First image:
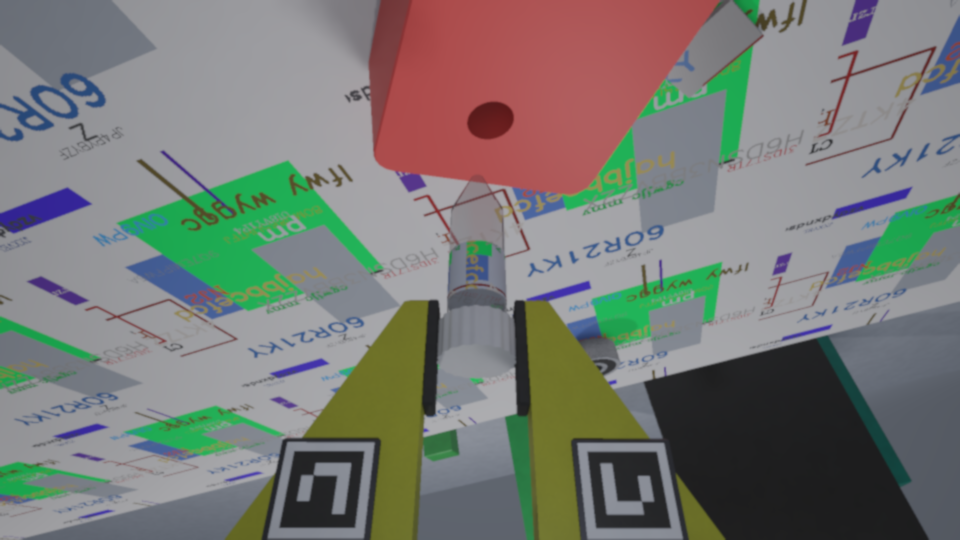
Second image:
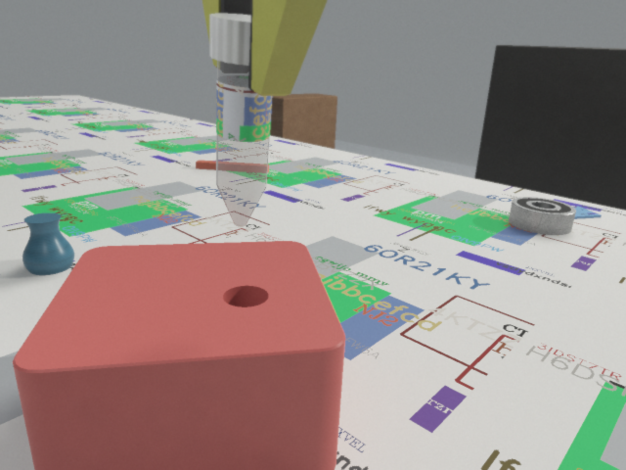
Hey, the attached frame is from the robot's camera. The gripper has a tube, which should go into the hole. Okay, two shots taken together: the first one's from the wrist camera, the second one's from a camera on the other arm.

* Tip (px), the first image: (477, 178)
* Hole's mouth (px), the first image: (490, 121)
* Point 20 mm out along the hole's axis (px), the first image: (502, 170)
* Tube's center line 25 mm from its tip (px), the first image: (477, 259)
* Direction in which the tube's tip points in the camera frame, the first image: [0.00, -0.82, 0.57]
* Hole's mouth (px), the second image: (245, 295)
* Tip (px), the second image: (240, 223)
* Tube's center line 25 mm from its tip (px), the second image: (243, 132)
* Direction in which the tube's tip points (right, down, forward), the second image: [-0.11, 0.88, 0.47]
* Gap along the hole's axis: 26 mm
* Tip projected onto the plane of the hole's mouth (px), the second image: (241, 311)
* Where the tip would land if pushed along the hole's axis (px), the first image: (463, 110)
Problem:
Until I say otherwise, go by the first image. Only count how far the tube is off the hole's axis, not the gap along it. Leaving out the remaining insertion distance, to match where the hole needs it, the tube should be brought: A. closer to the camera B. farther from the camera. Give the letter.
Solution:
B
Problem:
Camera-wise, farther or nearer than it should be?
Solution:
Nearer
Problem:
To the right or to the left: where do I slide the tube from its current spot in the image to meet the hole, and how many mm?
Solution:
To the right, 7 mm
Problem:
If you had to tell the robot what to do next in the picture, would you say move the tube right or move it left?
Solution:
I'd say move it right.
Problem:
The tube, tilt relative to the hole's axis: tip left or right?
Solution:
Right
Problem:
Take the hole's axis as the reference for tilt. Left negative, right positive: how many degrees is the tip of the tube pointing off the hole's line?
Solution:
8°
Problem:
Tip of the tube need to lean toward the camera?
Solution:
Yes
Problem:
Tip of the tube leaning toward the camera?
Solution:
No
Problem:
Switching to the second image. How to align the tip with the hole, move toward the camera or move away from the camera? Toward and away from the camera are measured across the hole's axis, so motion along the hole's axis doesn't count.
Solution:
Away
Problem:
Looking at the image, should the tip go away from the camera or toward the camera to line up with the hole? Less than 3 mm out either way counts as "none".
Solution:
Away
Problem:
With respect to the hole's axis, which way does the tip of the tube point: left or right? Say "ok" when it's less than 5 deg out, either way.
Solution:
ok
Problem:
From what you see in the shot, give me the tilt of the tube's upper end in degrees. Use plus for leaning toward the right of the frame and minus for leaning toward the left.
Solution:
2°
